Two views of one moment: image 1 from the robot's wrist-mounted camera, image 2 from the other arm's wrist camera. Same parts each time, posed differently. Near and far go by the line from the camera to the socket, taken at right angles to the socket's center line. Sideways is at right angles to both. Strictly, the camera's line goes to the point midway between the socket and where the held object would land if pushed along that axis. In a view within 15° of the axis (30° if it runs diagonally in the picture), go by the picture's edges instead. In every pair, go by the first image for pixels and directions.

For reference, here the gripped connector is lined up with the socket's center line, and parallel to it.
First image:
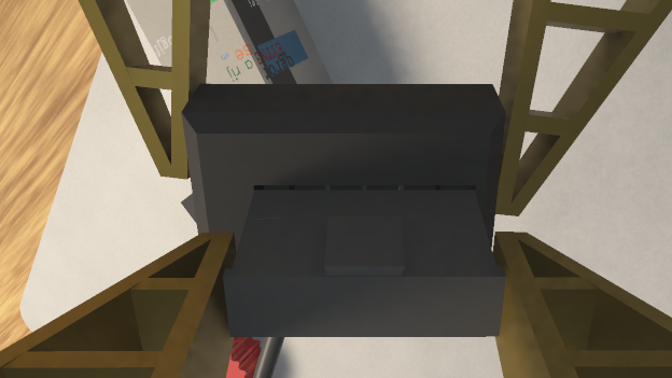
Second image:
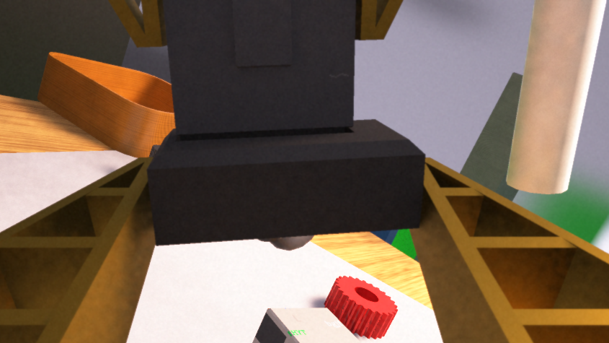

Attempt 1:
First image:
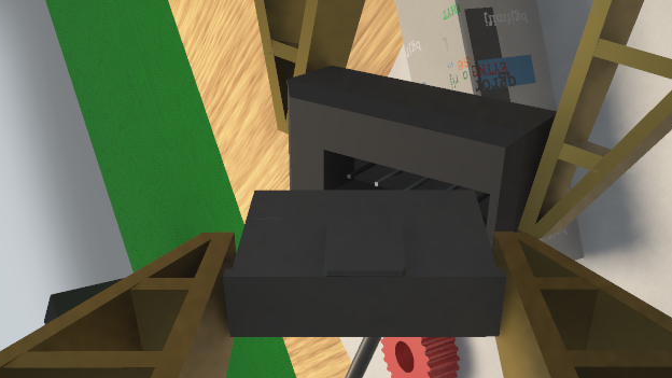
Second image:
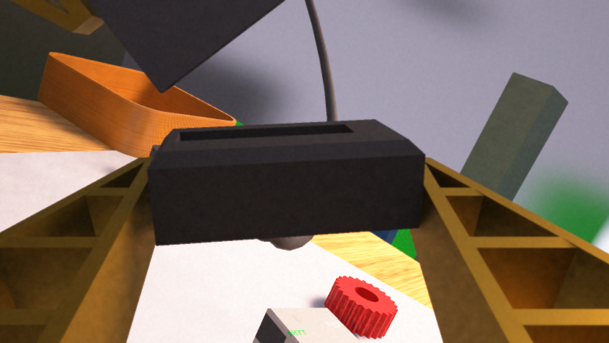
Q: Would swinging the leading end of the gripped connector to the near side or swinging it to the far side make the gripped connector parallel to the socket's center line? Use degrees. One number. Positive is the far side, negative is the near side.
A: -25.8
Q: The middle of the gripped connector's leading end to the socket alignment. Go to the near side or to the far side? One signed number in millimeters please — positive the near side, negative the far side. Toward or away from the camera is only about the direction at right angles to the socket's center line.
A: -5.6
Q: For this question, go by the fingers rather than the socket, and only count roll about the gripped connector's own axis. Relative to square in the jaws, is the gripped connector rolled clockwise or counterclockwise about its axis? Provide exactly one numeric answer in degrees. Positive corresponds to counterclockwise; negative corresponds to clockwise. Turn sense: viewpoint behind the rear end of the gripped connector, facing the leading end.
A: 0.0
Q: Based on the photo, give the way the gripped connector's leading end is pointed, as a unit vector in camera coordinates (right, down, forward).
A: [-0.01, -0.55, 0.83]

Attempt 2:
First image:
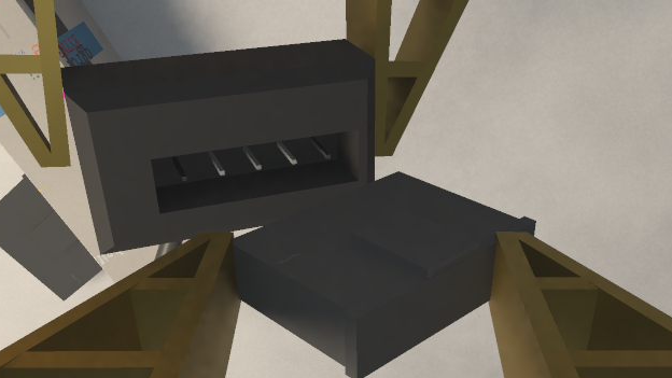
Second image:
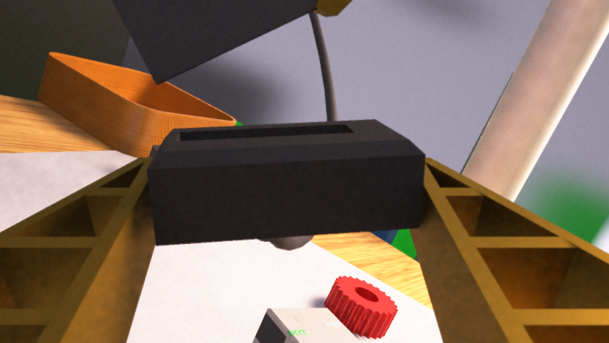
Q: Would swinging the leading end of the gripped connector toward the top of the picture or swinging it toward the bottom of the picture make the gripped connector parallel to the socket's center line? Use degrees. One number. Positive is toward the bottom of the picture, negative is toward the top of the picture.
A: 0.0
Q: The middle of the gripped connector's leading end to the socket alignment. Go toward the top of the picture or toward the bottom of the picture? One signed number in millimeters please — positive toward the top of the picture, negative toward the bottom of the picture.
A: +3.5
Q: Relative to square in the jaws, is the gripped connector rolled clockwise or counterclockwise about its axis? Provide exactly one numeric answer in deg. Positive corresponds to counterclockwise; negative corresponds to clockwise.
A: 0.0
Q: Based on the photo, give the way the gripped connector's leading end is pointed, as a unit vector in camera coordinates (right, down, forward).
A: [-0.70, -0.39, 0.59]

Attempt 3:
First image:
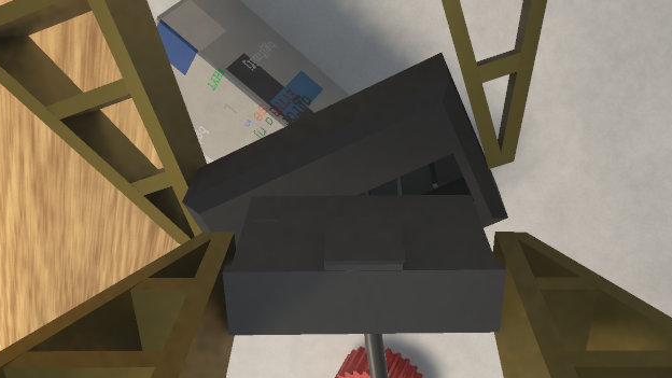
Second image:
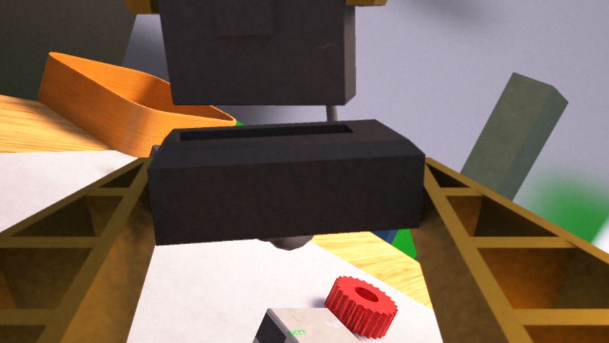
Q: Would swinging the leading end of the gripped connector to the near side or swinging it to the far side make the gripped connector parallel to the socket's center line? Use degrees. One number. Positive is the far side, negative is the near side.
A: -3.6
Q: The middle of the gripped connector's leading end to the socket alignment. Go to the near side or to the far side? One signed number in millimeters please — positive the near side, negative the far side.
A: -2.9
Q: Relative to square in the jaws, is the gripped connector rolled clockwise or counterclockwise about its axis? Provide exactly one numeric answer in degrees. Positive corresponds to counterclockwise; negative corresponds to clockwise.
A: 0.0
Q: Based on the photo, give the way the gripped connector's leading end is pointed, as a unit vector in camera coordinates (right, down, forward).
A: [-0.02, -0.50, 0.87]

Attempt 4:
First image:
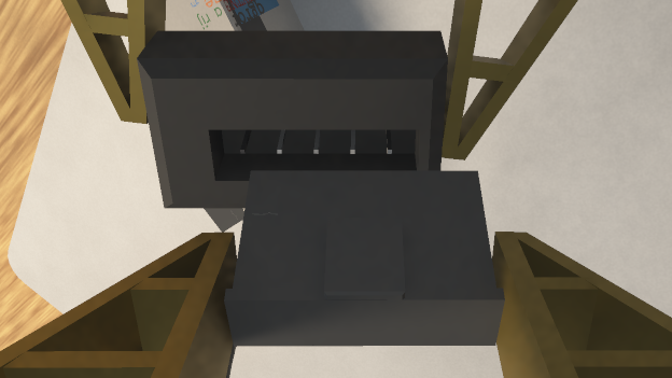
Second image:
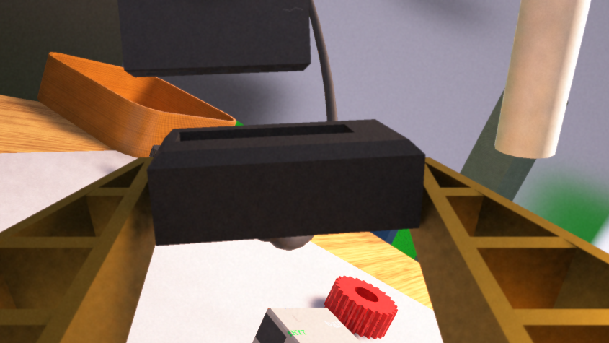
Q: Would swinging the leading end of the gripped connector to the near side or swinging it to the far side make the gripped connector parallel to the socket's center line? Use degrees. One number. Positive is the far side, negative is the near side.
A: +11.6
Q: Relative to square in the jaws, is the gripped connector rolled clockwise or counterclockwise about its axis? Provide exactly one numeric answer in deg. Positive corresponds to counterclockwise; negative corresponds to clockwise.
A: 0.0
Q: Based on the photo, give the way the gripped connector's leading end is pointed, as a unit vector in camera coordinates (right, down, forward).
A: [-0.01, -0.75, 0.66]

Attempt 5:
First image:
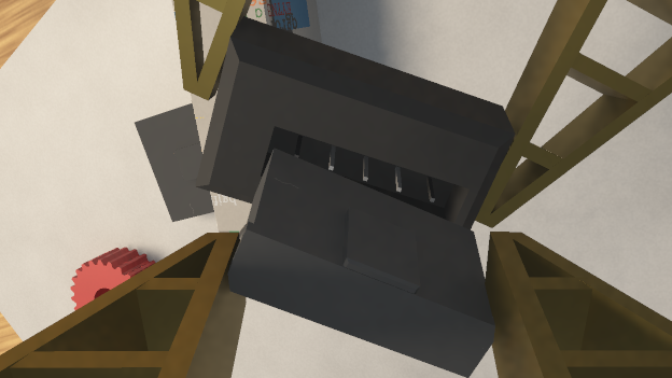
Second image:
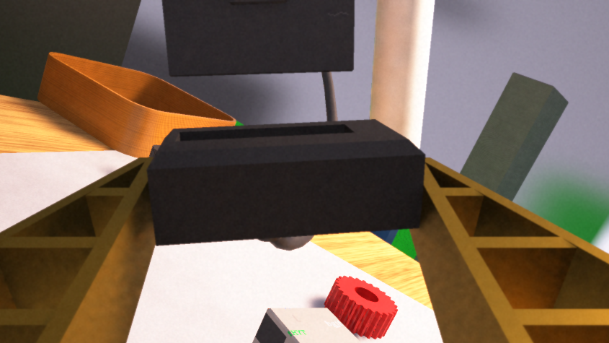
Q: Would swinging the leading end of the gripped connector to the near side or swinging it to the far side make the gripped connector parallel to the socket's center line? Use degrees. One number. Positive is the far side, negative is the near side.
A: +0.8
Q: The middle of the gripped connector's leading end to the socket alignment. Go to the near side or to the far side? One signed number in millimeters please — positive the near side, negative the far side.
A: 0.0
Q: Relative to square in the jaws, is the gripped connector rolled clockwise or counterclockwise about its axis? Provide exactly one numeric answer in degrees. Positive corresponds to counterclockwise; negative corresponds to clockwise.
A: -24.4
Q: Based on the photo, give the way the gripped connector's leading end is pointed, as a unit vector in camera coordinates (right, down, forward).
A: [0.00, -0.57, 0.82]
